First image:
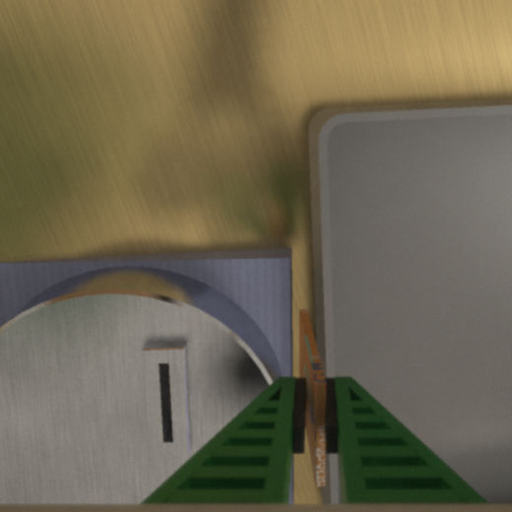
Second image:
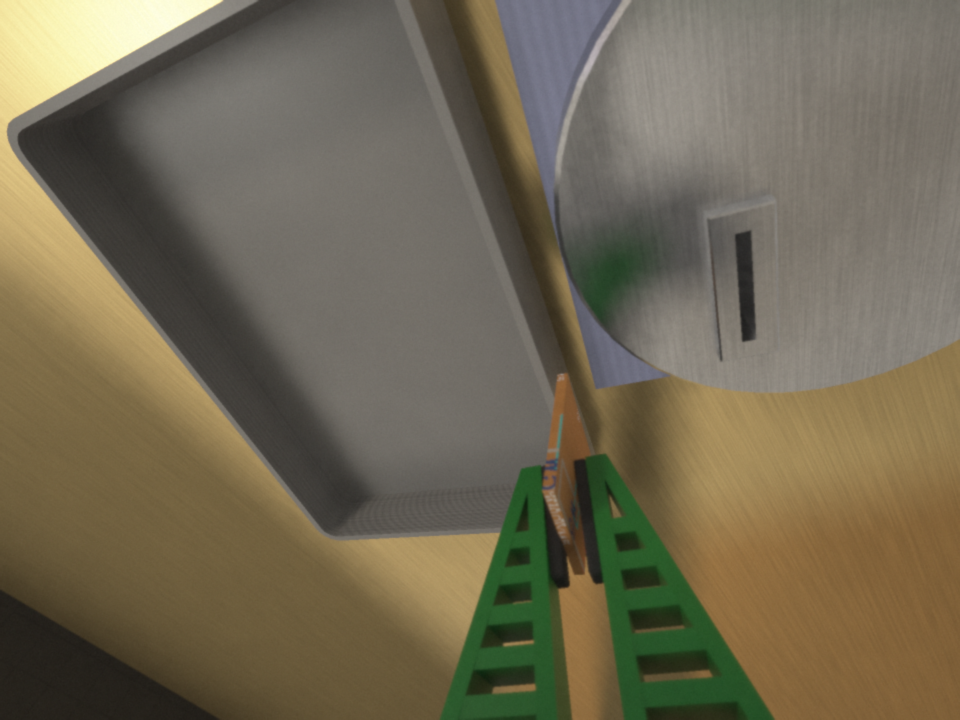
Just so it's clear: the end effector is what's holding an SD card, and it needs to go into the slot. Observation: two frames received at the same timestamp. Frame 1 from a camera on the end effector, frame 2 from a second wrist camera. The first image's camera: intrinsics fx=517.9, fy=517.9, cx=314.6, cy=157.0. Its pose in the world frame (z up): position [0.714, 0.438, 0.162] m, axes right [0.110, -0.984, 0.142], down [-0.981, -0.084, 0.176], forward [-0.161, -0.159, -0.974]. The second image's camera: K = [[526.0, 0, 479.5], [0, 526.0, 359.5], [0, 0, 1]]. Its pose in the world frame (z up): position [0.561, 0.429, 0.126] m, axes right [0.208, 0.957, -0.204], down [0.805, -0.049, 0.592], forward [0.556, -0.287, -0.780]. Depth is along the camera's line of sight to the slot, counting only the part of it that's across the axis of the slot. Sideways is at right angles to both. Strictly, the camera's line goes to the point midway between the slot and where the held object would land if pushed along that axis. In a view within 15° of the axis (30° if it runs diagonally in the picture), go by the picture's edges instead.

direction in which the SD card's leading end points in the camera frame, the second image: [0.20, -0.59, 0.78]
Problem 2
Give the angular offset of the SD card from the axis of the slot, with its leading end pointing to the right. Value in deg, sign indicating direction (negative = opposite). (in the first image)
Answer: -5
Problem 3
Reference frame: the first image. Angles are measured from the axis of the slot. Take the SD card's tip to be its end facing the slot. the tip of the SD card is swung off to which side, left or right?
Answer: left
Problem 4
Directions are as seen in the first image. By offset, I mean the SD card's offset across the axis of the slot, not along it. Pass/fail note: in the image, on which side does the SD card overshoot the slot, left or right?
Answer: Right
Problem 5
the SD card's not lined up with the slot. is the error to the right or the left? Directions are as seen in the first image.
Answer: to the right
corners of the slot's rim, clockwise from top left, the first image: [158, 363], [168, 363], [173, 442], [163, 442]
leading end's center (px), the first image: [303, 351]
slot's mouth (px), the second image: [746, 289]
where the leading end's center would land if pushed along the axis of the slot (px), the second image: [574, 396]
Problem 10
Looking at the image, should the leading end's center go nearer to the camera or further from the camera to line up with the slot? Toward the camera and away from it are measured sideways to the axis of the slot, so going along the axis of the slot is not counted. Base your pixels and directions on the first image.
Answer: further
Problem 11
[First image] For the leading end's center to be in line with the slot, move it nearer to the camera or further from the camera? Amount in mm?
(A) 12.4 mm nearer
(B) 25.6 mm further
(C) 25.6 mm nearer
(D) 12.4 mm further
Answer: B
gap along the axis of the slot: 6.7 mm
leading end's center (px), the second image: [574, 415]
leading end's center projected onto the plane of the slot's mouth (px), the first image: [302, 337]
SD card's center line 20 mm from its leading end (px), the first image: [313, 398]
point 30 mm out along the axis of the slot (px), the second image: [804, 383]
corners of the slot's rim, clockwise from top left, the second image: [734, 234], [751, 230], [756, 339], [741, 342]
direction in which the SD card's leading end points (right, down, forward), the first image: [-0.13, -0.18, 0.97]
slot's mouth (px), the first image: [166, 403]
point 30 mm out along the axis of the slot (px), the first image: [134, 490]
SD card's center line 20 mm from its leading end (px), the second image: [569, 483]
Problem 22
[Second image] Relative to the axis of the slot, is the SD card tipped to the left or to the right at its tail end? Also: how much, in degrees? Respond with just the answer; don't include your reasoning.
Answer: 5 degrees left
